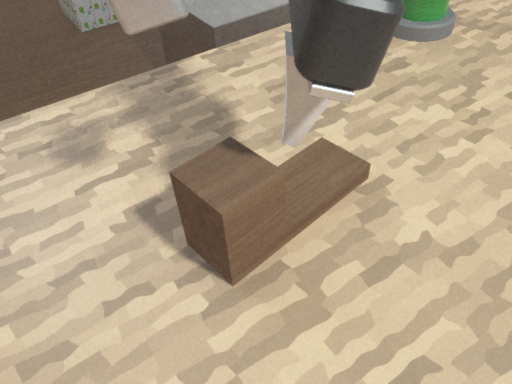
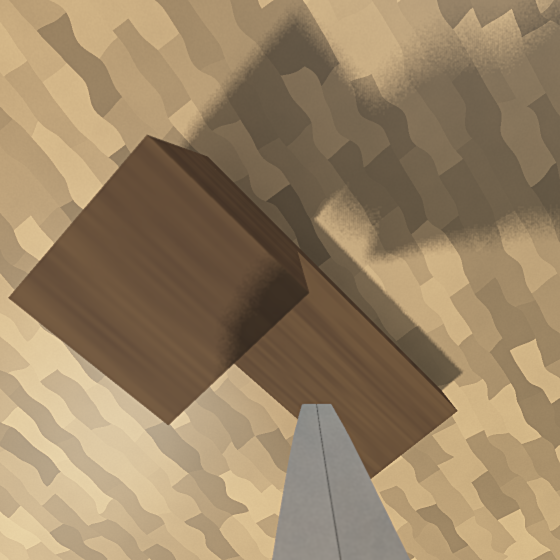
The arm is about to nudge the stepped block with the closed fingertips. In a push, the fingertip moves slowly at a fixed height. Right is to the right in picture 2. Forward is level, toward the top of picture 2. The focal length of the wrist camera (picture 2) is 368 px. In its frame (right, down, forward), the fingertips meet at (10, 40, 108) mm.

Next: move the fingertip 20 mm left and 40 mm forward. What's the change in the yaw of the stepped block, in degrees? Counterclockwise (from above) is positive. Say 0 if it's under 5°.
7
